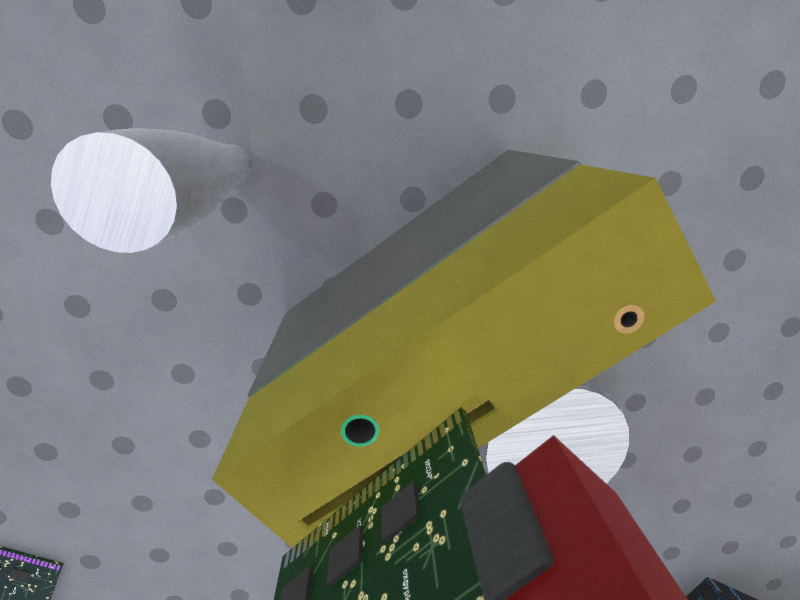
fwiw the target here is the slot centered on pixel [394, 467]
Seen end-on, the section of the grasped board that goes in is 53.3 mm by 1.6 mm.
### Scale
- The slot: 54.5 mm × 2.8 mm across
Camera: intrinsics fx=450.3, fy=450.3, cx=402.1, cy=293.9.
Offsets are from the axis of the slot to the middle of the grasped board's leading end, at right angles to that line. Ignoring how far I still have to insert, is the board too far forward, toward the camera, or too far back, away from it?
It's too far forward.
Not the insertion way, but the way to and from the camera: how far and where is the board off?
4.1 mm too close to the camera
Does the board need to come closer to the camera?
No.
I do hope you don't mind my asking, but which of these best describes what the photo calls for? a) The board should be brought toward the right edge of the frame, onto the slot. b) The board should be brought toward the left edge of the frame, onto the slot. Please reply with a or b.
a
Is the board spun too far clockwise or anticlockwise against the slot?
anticlockwise
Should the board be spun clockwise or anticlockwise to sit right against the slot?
clockwise
